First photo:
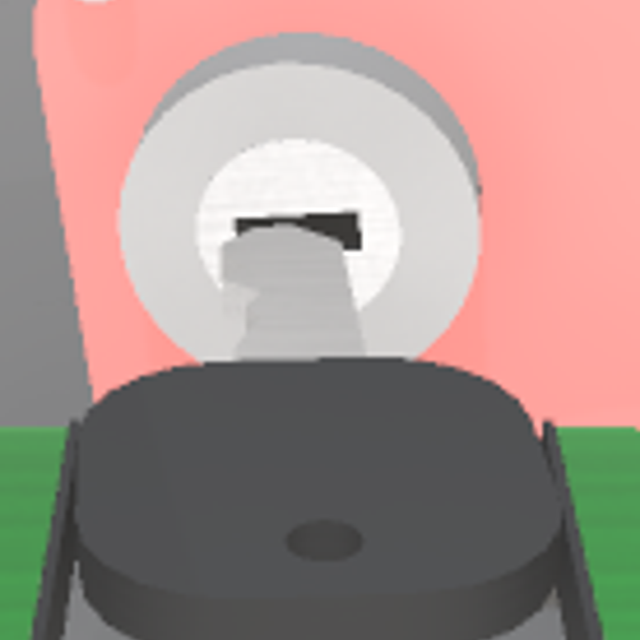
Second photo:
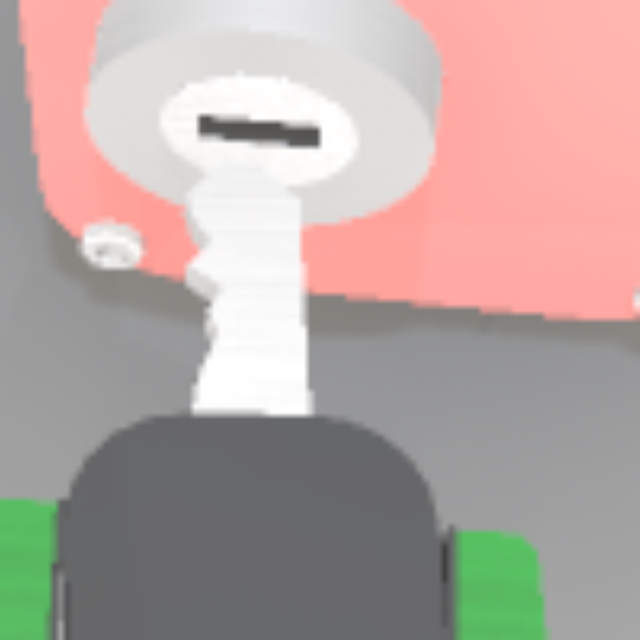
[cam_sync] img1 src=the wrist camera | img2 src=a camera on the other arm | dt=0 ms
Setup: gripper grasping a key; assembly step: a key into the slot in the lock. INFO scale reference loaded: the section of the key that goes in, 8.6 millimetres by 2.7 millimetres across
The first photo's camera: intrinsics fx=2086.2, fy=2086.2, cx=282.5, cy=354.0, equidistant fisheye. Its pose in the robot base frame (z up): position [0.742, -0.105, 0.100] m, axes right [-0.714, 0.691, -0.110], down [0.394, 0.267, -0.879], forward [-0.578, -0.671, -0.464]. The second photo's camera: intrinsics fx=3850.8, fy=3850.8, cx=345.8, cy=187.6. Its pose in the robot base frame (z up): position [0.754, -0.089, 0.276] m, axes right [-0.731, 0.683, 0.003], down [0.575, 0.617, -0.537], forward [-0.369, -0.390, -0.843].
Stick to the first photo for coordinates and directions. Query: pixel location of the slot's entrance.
[298, 233]

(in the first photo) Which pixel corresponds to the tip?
[274, 243]

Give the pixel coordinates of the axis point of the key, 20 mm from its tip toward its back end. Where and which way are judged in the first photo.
[295, 377]

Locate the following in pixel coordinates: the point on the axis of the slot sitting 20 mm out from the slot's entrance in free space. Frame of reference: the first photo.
[271, 368]

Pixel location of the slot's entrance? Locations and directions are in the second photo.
[259, 131]

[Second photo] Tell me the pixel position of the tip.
[236, 173]

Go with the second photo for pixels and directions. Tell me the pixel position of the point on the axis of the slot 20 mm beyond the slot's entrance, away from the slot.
[224, 366]

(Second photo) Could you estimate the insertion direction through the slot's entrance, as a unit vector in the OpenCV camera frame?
[0.11, -0.84, 0.53]

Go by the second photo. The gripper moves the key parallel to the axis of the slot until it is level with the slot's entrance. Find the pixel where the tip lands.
[244, 118]

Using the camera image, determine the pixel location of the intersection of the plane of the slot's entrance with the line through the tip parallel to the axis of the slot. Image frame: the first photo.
[281, 215]

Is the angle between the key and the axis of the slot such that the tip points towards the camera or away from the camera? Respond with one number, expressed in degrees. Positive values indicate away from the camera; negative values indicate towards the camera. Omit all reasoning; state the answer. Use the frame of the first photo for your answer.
+3

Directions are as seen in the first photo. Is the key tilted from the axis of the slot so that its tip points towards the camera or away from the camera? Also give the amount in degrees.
3 degrees away

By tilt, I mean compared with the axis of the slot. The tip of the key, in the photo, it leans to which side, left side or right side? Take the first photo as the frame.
left

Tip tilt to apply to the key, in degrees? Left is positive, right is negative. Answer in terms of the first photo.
-8°

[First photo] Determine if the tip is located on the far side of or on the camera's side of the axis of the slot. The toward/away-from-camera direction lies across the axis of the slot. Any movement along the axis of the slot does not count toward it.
Camera's side

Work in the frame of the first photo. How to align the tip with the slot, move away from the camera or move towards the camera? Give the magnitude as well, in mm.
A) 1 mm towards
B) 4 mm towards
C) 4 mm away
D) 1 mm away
D

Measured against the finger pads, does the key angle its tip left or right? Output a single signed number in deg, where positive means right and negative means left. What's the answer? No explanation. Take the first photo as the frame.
-4
